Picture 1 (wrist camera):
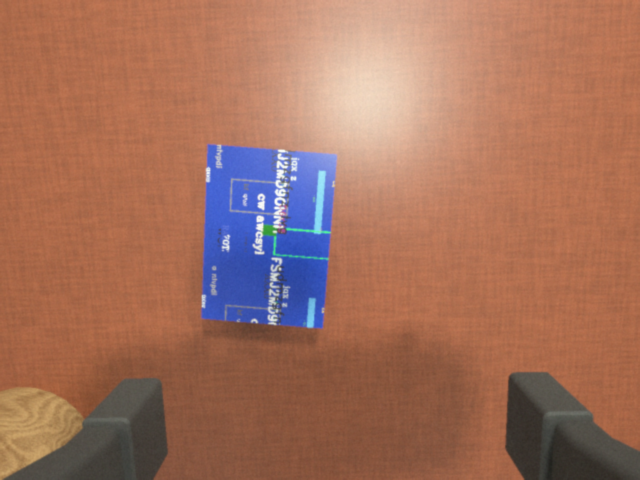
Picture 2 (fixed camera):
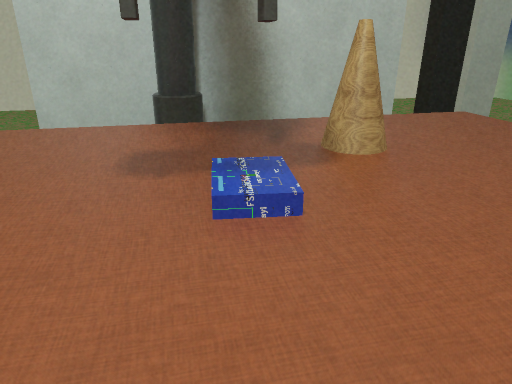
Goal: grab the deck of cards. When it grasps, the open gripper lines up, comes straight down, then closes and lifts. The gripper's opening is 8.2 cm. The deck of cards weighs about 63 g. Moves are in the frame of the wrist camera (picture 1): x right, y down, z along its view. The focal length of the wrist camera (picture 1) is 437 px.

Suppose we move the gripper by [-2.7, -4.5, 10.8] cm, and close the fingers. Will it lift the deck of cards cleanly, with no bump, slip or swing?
Yes

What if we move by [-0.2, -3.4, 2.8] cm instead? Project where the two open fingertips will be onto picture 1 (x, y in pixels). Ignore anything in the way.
[190, 268] and [459, 262]

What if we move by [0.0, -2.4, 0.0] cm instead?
[165, 319] and [505, 313]
